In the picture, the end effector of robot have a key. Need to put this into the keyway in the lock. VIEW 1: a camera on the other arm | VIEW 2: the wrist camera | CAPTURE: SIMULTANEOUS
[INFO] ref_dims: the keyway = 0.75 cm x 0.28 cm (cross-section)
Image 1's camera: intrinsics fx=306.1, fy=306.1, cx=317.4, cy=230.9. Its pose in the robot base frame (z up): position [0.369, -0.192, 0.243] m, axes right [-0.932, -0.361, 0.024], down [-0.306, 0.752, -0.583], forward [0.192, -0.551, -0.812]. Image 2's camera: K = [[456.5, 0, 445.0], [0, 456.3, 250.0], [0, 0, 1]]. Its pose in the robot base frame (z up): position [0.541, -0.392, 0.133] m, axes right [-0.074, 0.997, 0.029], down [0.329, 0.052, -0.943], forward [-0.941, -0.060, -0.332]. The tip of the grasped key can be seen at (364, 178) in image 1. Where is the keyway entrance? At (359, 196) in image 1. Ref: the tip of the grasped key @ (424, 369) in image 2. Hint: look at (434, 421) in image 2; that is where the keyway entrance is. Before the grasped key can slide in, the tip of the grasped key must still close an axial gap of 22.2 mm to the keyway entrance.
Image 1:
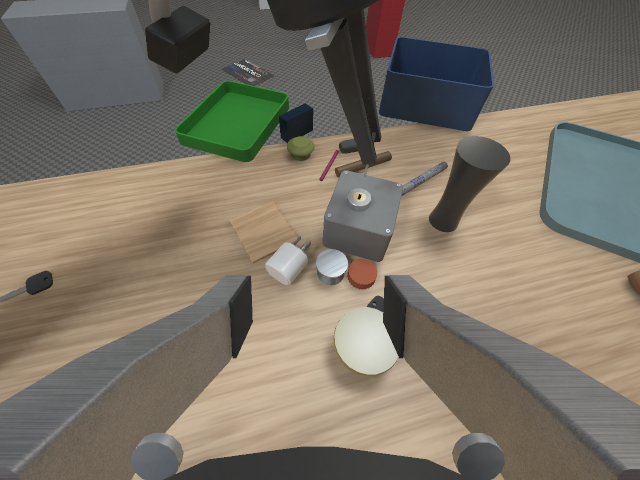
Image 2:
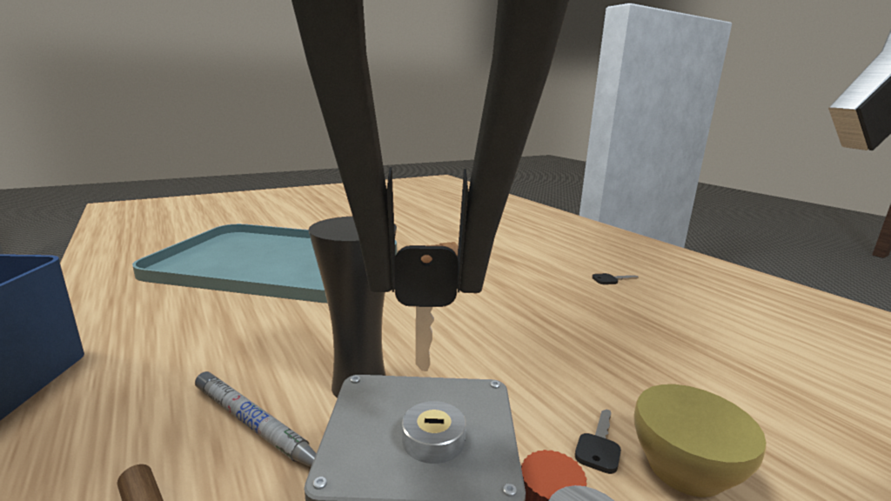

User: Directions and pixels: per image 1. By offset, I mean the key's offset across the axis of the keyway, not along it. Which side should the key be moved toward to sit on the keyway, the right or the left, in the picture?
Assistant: left
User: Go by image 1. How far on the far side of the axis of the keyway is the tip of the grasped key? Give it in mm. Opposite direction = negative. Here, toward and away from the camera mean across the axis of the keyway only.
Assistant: 3.9
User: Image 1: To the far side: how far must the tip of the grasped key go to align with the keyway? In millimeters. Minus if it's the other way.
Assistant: -3.9
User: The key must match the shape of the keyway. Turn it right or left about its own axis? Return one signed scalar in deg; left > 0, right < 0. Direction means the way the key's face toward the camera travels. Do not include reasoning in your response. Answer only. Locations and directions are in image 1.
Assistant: 3
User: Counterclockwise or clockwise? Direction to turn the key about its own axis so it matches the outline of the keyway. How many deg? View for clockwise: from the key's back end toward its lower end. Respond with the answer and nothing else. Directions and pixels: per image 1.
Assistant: 3 degrees clockwise
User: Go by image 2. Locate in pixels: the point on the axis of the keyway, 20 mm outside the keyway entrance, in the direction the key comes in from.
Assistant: (435, 376)
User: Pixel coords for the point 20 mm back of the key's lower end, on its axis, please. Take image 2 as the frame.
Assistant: (425, 320)
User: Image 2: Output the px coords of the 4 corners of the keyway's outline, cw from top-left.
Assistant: (424, 418), (444, 418), (444, 424), (424, 423)
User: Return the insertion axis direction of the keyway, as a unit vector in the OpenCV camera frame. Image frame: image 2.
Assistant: [-0.03, 0.94, 0.33]
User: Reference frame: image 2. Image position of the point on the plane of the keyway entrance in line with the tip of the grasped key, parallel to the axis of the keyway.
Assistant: (423, 419)
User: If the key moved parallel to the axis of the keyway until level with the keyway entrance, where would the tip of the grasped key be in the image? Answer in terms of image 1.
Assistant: (361, 194)
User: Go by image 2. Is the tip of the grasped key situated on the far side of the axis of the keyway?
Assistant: Yes
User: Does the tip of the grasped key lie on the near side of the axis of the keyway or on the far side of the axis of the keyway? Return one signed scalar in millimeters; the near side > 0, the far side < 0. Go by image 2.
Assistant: -1.0
